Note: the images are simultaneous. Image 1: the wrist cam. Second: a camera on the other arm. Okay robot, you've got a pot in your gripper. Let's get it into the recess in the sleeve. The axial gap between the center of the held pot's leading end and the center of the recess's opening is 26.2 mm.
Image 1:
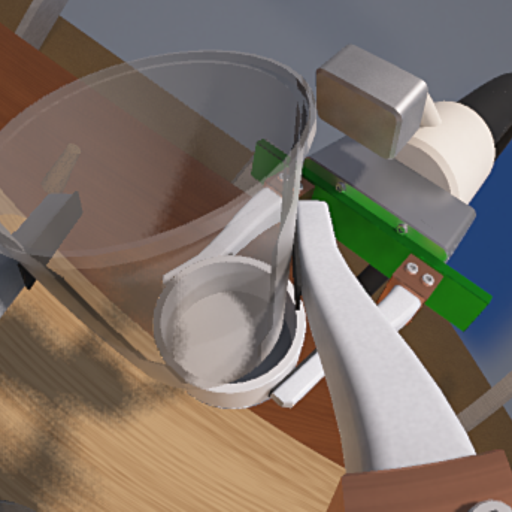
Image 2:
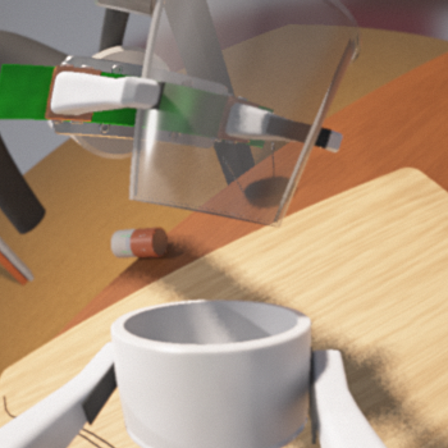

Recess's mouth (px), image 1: (228, 318)
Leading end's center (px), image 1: (201, 315)
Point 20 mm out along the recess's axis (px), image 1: (224, 290)
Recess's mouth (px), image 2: (211, 318)
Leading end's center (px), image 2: (204, 211)
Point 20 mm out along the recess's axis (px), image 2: (209, 235)
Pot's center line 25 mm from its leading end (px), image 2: (226, 122)
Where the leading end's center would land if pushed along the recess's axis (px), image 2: (205, 308)
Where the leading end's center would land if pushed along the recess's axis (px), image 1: (210, 349)

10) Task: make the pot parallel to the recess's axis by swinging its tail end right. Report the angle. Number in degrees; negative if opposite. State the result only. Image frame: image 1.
5

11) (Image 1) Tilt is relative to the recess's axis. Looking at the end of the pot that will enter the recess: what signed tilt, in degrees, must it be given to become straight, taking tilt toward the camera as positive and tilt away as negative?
-11°

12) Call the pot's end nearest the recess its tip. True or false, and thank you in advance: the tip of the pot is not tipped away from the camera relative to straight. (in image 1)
True

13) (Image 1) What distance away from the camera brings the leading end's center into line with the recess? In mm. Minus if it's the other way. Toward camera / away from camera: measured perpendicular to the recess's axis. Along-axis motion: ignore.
9.4

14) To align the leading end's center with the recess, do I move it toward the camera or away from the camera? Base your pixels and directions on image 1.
Away
